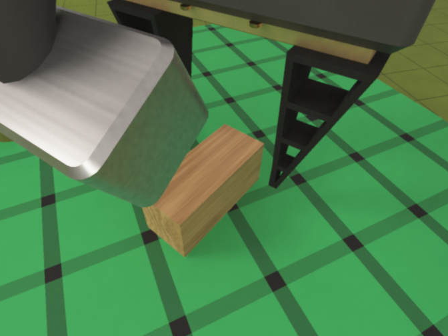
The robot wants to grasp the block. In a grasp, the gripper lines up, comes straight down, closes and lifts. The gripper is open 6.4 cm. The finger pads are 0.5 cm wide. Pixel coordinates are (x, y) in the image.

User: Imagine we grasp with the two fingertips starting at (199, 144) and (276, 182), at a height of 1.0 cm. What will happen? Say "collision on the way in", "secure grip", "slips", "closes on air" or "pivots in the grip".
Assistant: secure grip
